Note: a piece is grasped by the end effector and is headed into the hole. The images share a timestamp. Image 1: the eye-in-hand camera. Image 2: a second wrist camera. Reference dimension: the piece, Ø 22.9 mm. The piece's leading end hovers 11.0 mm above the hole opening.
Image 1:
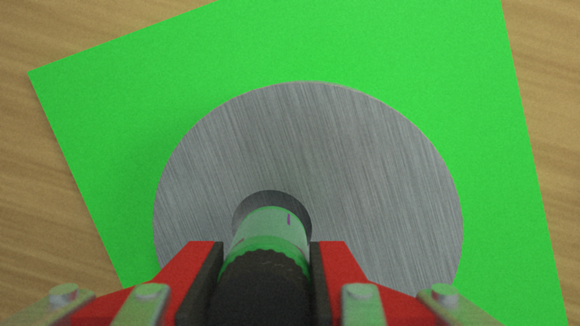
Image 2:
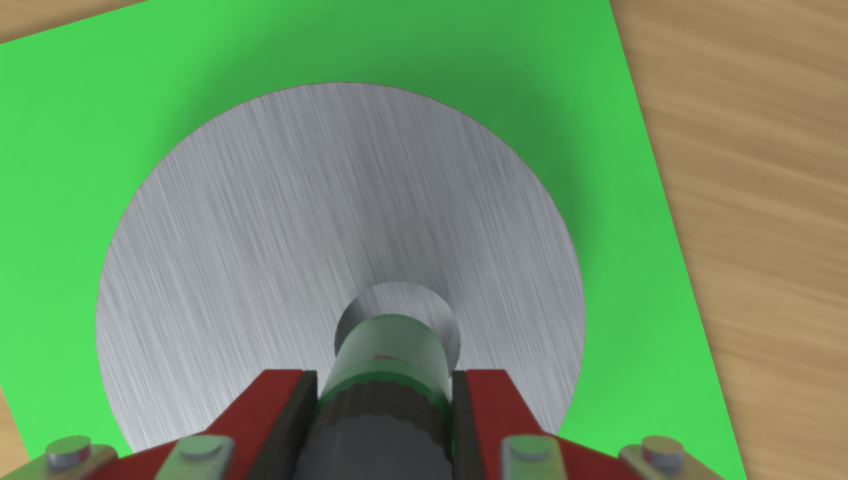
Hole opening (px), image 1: (271, 228)
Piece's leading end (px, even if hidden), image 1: (271, 237)
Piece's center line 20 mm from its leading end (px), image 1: (268, 262)
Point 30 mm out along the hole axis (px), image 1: (257, 270)
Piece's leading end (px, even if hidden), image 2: (392, 363)
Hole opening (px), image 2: (398, 344)
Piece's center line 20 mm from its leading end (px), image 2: (387, 401)
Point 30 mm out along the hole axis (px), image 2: (405, 382)
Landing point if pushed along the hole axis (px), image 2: (391, 350)
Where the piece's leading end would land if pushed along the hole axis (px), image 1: (275, 225)
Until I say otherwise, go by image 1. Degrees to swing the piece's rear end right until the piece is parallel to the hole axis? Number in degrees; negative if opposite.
-3
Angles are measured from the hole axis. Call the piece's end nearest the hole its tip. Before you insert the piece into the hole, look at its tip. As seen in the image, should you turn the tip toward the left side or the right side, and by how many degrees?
The right side, 3 degrees
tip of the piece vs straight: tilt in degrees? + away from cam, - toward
+6°
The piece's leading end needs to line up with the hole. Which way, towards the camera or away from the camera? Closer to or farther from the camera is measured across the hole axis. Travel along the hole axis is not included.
Away
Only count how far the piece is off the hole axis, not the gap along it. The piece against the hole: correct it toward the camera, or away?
away
